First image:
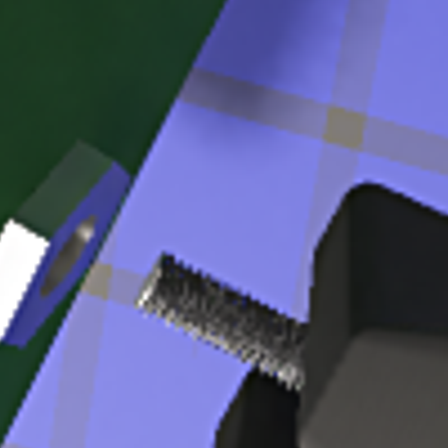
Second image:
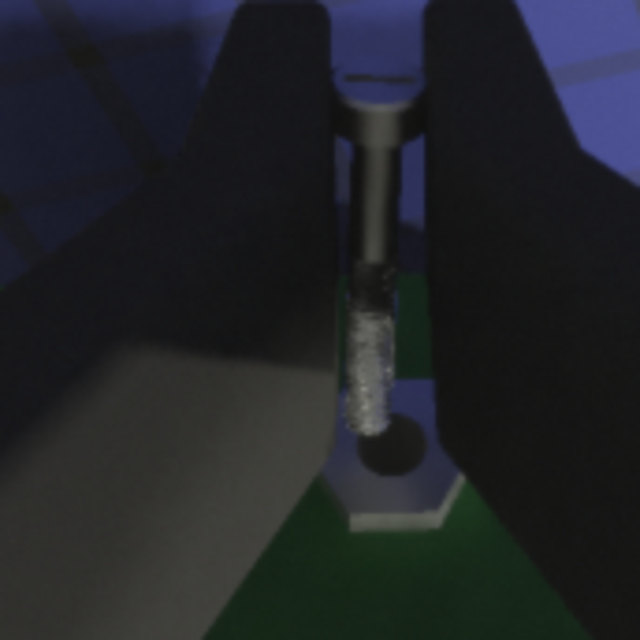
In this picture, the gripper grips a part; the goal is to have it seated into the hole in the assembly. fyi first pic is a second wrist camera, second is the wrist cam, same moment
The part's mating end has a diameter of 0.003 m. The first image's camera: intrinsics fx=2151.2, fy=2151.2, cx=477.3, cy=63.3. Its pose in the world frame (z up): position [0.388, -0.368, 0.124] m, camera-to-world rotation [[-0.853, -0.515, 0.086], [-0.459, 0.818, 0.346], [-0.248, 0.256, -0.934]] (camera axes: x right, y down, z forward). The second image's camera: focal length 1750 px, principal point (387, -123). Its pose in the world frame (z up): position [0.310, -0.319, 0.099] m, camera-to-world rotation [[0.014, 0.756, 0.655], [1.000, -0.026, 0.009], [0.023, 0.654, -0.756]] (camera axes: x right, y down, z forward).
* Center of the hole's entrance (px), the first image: (68, 256)
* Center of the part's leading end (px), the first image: (148, 279)
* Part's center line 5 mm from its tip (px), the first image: (247, 329)
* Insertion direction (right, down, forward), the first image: [-0.85, -0.51, 0.09]
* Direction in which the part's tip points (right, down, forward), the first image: [-0.86, -0.47, -0.19]
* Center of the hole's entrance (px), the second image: (391, 444)
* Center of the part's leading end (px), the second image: (366, 418)
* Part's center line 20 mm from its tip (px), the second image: (377, 142)
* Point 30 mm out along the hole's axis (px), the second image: (384, 126)
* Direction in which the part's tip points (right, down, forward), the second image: [-0.04, 0.90, 0.42]
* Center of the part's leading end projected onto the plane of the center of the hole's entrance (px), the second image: (368, 453)
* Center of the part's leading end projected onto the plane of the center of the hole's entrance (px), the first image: (76, 234)

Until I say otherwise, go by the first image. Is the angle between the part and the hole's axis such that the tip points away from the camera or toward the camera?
Toward

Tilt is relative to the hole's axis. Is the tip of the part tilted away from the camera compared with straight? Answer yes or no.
no

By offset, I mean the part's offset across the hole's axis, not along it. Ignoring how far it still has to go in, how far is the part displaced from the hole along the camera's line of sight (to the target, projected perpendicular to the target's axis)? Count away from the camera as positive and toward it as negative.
-1 mm

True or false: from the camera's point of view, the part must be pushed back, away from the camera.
True

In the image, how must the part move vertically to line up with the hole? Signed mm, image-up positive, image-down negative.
-1 mm

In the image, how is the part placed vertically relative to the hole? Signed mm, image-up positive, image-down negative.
+1 mm
